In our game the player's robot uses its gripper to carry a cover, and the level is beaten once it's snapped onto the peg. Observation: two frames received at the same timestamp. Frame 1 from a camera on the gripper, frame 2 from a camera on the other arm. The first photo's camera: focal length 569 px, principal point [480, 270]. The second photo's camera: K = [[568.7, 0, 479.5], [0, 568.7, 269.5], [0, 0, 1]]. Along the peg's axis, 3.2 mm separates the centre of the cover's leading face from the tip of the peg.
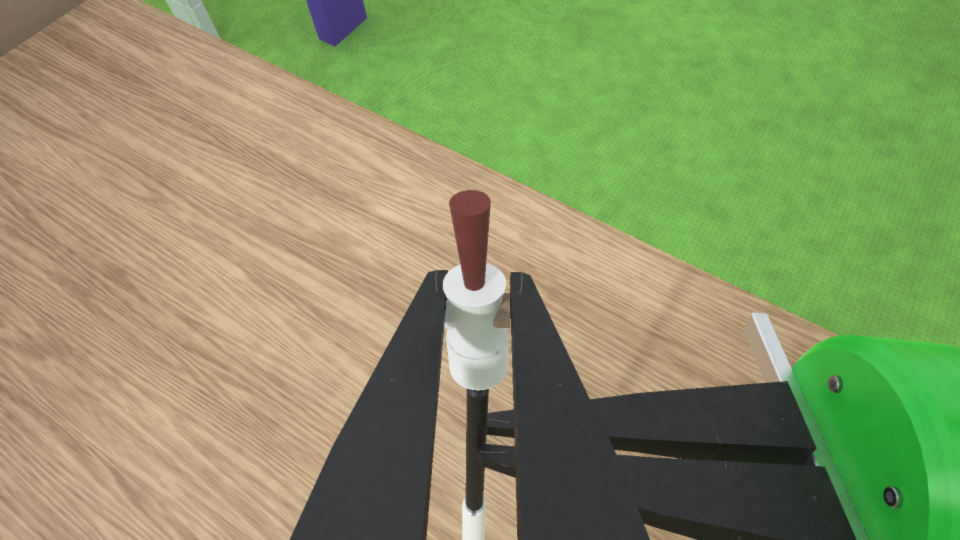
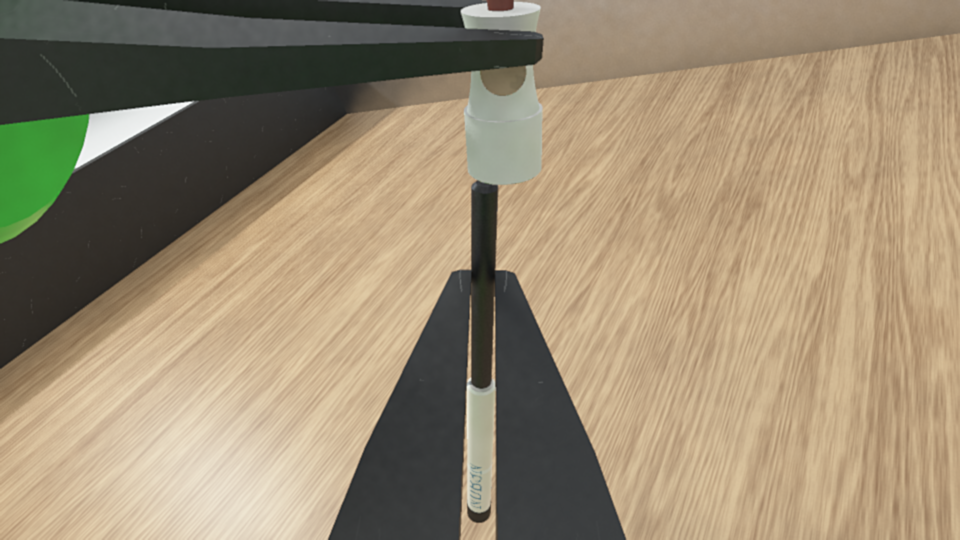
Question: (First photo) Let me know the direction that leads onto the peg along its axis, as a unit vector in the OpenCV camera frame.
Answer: [-0.02, 0.76, 0.66]
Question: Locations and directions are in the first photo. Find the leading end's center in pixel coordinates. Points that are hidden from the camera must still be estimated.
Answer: [479, 366]
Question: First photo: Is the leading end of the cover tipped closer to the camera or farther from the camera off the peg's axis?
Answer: farther
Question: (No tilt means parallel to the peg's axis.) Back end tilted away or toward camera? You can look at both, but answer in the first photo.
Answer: toward
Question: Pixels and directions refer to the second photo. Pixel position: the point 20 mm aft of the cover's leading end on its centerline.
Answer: [502, 70]
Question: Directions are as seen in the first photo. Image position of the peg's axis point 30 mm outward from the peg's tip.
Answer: [480, 302]
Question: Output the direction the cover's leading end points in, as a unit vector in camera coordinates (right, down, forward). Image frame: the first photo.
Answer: [0.03, 0.72, 0.70]
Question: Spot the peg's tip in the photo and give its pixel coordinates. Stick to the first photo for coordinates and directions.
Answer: [477, 386]
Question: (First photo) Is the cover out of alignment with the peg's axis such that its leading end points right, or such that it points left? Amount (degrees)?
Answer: 3° right
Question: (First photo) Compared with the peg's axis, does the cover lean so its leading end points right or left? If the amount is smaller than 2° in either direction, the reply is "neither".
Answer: right
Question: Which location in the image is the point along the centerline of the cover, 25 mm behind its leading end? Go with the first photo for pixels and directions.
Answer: [475, 300]
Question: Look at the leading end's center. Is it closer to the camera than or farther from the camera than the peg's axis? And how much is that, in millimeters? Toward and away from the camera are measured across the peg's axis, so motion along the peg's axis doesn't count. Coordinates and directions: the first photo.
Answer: 4.0 mm farther
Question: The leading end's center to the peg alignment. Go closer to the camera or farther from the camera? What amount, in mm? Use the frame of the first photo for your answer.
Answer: 4.0 mm closer
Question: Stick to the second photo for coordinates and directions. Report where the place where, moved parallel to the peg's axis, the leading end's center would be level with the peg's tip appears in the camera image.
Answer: [504, 182]
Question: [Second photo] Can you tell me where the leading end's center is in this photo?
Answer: [504, 169]
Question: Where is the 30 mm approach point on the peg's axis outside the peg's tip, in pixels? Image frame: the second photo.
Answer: [487, 32]
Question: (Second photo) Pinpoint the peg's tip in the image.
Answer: [485, 182]
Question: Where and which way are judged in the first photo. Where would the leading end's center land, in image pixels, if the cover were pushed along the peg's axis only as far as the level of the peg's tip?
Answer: [478, 373]
